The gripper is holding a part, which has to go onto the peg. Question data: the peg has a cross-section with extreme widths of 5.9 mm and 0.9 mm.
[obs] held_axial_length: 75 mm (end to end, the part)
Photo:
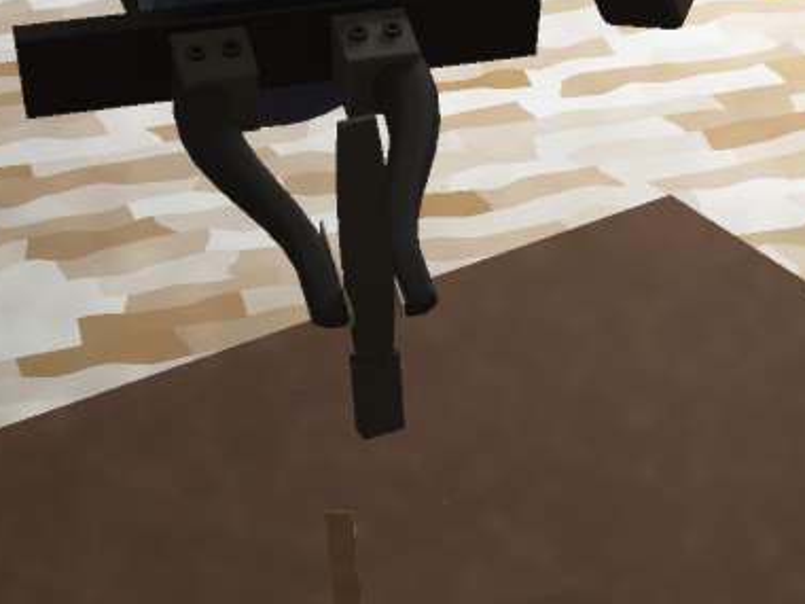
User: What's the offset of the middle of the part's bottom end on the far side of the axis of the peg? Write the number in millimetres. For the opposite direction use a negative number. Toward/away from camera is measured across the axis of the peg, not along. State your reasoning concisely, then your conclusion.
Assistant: Lower end at x=380, y=429, peg at x=339, y=511
Gap along the axis ≈ 0.2 mm
Pushed straight on, it lands at x=380, y=430
Its miss has a component of 77.5 px farther from the camera
Scale that way ≈ 2.63 px/mm
Offset = 77.5 / 2.63 = 29.5 mm
=> 29.5
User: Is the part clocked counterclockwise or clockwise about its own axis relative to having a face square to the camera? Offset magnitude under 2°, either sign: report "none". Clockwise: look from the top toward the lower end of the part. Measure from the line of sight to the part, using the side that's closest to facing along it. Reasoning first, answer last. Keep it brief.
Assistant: Across its lower end, its midline runs from x=359, y=435 to x=400, y=423
Square to the camera, that would run from x=357, y=431 to x=402, y=428
So it's rolled about 22° counterclockwise
=> Counterclockwise
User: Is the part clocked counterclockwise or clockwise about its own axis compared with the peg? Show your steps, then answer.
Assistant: Across its lower end, its midline runs from x=359, y=435 to x=400, y=423
Matched to the peg, that would run from x=358, y=428 to x=402, y=430
So it's rolled about 32° counterclockwise
=> Counterclockwise
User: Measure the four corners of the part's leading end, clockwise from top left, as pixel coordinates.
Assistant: x=355, y=430, x=396, y=418, x=405, y=429, x=364, y=441
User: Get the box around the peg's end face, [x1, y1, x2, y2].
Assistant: [325, 509, 353, 513]
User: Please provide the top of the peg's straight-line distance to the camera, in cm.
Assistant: 45.3 cm
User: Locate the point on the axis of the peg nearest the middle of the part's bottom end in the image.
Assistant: x=338, y=510
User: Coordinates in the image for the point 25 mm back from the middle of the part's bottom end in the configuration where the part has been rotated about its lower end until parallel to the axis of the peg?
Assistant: x=373, y=333
